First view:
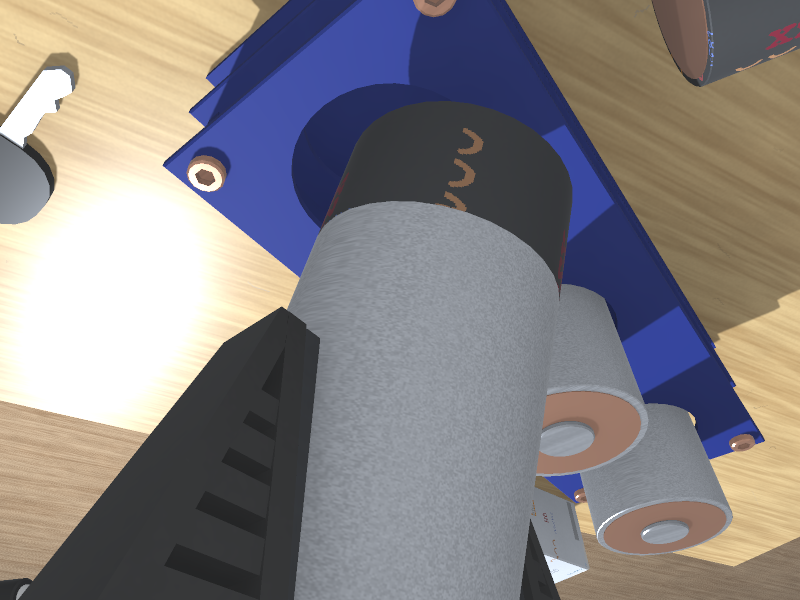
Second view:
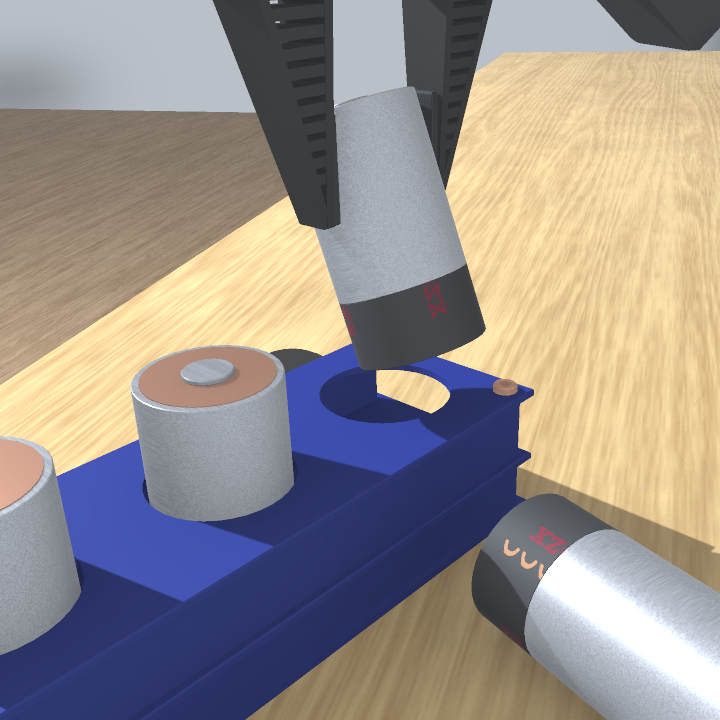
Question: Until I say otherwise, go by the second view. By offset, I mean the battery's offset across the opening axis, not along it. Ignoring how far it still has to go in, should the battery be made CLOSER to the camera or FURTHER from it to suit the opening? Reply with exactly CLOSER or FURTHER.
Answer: FURTHER
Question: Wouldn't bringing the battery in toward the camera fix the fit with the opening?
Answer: No
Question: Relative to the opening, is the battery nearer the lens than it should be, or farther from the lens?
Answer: Nearer
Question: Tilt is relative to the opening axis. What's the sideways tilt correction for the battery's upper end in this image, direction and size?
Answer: Right, 16.1°
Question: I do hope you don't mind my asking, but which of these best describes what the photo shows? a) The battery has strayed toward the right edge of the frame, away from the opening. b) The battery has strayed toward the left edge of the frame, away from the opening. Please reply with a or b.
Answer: a
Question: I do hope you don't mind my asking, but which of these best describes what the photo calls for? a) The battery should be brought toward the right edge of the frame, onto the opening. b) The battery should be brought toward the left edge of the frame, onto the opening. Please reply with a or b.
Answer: b
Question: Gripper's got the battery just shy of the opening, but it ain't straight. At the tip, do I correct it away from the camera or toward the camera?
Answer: Away
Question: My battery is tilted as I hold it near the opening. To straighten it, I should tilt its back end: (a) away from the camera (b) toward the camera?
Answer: b
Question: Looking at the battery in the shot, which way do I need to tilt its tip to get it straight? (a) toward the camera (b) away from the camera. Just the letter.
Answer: b
